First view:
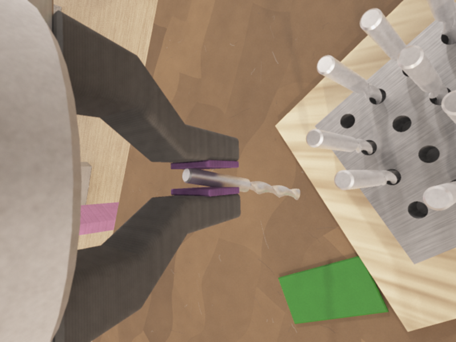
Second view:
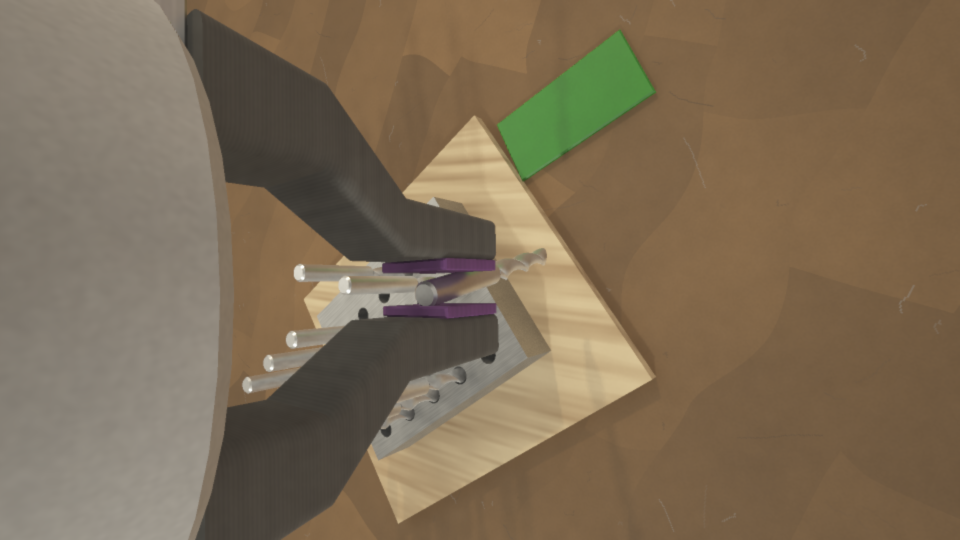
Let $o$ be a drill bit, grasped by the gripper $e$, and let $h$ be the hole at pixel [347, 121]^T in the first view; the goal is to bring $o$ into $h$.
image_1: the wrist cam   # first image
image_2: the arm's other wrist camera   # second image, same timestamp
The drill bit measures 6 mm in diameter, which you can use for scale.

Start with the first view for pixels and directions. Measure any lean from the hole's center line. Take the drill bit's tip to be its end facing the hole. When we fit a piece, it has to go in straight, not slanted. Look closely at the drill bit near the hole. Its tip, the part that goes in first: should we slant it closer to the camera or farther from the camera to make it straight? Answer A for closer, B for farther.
B
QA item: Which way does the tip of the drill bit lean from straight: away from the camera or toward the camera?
The tip leans 6° toward the camera.
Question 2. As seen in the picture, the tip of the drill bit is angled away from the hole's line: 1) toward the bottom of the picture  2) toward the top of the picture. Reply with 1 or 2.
1
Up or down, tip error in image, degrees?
Down 9°
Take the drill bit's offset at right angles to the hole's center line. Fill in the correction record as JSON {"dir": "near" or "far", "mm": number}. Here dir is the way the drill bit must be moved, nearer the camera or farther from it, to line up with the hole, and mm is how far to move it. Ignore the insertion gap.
{"dir": "near", "mm": 21.9}
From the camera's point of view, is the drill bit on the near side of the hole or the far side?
The far side.
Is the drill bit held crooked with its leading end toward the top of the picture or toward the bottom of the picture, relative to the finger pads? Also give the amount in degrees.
9 deg down
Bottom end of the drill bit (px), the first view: (297, 194)
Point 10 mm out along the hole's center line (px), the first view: (339, 118)
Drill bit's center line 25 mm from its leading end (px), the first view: (267, 189)
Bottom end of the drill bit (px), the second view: (543, 256)
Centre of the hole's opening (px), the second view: (487, 354)
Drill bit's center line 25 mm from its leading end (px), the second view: (513, 266)
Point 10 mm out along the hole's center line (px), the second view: (472, 358)
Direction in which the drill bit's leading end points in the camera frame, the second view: [0.48, -0.14, 0.87]
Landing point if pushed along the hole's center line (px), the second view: (547, 256)
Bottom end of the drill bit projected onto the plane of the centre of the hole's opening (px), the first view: (301, 194)
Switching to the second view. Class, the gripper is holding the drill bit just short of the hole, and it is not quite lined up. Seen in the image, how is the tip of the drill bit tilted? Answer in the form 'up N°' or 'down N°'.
up 10°
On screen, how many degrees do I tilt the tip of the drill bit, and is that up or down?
10°, down
